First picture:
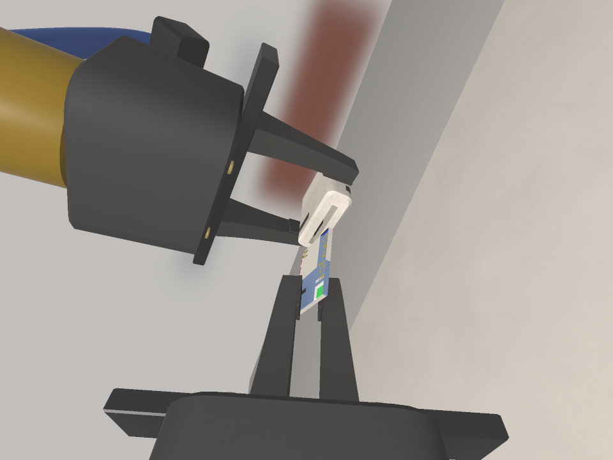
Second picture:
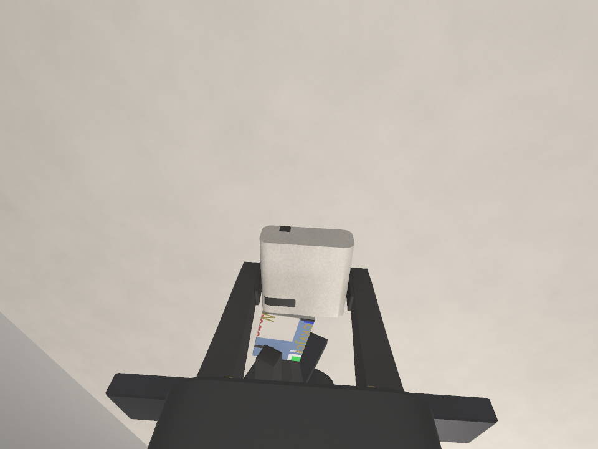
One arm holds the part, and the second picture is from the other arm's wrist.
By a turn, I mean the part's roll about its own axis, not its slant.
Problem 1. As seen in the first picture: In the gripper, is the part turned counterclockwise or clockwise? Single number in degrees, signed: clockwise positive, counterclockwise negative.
27

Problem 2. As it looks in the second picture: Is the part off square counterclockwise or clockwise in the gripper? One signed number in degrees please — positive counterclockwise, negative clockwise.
27
